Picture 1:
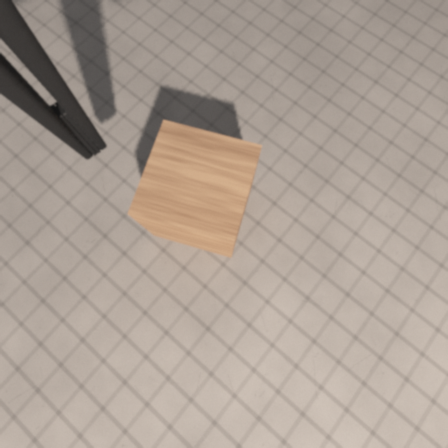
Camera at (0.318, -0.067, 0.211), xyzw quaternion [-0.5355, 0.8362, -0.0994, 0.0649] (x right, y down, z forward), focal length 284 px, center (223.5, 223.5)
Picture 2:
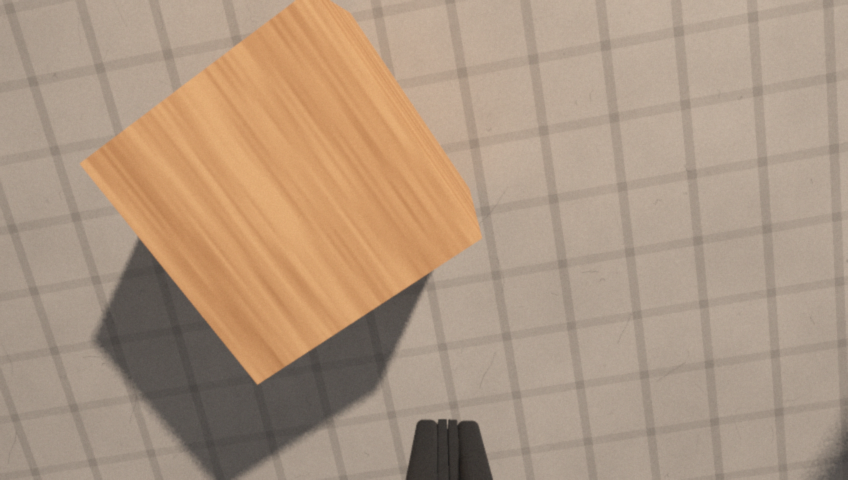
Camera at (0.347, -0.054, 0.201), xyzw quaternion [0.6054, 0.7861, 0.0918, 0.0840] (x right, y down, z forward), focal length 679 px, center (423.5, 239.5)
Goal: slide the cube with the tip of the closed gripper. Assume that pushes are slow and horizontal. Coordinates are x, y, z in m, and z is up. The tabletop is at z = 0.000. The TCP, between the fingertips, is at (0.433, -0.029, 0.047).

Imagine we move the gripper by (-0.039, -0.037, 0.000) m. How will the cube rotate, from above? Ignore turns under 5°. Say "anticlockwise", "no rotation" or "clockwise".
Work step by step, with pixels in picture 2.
The push goes from (447, 434) to (339, 255).
In picture 2, it goes mostly up.
The center of mass is at (308, 178). Projected to the push's height, it's at (295, 189).
The push's line passes through the center of mass.
Pushing up, through the center of mass, slides it with almost no turn.
Answer: no rotation
